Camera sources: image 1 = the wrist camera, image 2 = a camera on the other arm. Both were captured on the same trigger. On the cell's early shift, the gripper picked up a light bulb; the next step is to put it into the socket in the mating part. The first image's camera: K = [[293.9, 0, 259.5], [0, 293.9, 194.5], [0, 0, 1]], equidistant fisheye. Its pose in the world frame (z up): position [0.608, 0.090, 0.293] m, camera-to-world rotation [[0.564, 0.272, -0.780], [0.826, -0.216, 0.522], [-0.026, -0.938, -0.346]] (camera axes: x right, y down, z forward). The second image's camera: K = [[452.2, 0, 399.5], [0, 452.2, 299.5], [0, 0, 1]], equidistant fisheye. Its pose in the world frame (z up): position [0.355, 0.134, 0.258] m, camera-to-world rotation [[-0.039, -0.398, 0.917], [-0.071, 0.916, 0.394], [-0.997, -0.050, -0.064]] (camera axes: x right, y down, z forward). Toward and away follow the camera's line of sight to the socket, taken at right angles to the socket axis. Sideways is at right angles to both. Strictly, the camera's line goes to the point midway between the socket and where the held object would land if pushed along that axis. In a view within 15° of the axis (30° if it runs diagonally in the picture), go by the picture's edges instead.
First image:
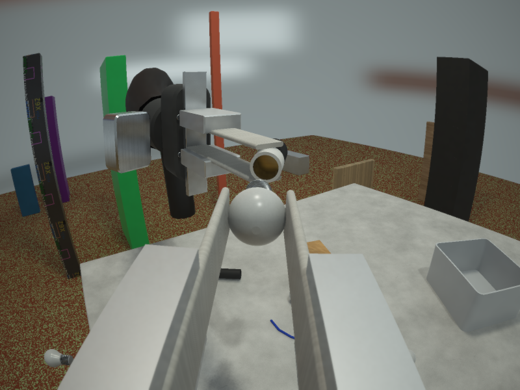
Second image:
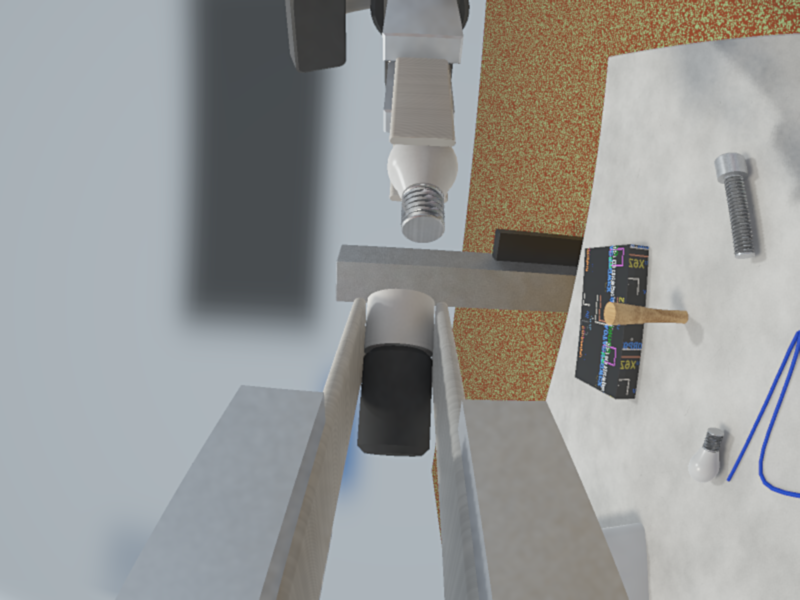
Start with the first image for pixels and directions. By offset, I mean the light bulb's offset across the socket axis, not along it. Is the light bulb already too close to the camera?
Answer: No
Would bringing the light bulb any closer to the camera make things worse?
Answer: No
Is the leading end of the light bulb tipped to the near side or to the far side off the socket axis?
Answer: far side
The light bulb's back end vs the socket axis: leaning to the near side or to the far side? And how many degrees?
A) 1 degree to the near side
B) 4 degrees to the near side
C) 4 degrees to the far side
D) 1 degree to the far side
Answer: B
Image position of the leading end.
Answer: (258, 191)
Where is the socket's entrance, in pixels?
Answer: (265, 167)
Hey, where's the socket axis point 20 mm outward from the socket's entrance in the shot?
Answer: (259, 178)
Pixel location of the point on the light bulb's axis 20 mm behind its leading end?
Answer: (257, 207)
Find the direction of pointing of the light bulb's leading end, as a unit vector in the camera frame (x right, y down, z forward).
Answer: [0.02, -0.37, 0.93]
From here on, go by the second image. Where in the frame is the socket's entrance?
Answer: (401, 302)
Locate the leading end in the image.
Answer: (422, 230)
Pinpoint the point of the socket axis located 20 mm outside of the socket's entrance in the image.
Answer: (404, 241)
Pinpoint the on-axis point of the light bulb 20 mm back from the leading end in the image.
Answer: (422, 185)
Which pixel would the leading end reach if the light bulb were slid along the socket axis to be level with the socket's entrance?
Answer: (420, 303)
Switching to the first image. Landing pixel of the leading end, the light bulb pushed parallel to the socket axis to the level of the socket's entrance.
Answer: (265, 176)
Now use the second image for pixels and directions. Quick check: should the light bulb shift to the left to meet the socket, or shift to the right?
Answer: It should shift to the left.
